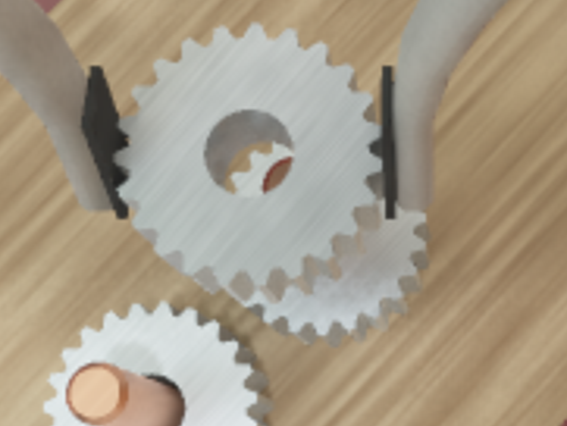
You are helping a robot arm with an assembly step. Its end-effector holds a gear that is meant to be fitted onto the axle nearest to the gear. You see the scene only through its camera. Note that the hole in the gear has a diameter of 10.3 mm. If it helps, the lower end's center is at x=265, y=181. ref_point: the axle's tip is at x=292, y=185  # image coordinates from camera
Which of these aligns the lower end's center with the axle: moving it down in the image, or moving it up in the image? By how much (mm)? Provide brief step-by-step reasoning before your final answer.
Lower end at x=265, y=181, axle at x=292, y=185
Gap along the axis ≈ 0.9 mm
Pushed straight on, it lands at x=266, y=183
Its miss has a component of 2.0 px up in the image
Scale that way ≈ 7.68 px/mm
Offset = 2.0 / 7.68 = 0.3 mm
Final answer: down, 0.3 mm

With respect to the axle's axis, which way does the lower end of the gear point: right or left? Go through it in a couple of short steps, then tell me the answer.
Lower end at x=265, y=181
10 mm back along its center line: x=254, y=162
If it were straight, that would be at x=250, y=160
The difference has a component of 3.7 px right
At about 8.38 px/mm, that's 3.7 / 8.38 = 0.4 mm
Its top leans asin(0.4 / 10) = 2° that way, so its lower end points left
Final answer: left

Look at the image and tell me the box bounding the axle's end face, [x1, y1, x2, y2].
[268, 161, 316, 208]

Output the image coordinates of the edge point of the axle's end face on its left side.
x=268, y=185

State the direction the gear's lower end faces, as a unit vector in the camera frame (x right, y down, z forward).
[0.00, 0.16, 0.99]

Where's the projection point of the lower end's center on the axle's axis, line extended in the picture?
x=291, y=183
